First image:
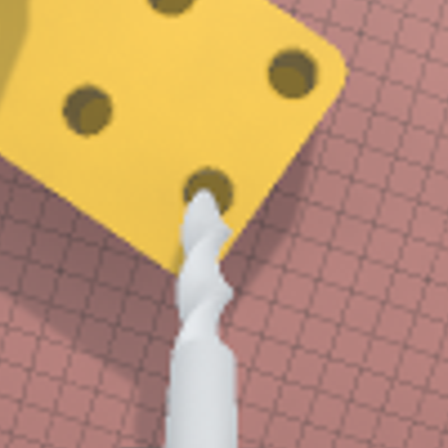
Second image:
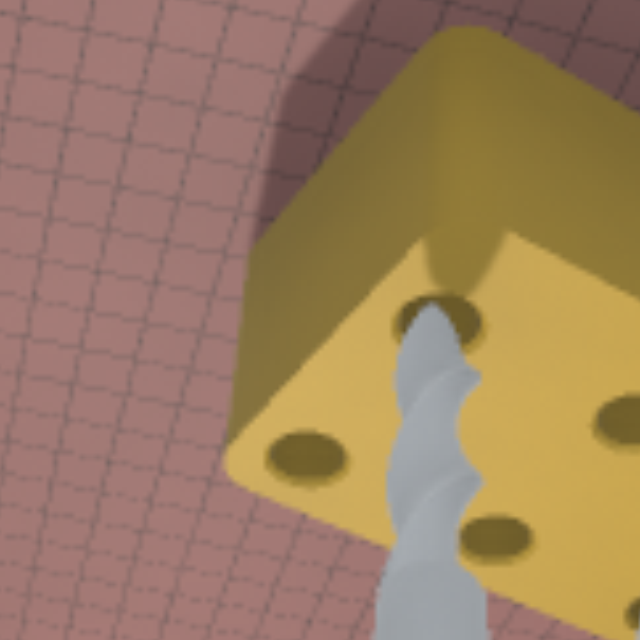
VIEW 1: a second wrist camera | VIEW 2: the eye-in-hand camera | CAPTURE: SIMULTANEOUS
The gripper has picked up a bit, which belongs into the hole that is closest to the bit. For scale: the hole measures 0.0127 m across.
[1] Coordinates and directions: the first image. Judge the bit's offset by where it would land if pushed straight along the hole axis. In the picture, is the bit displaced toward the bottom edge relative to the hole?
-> Yes
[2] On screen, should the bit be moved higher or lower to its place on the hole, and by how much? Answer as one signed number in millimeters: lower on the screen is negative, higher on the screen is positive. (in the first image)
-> +4 mm
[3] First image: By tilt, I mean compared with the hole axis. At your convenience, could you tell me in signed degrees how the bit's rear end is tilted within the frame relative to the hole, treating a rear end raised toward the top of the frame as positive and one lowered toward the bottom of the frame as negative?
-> -22.6°
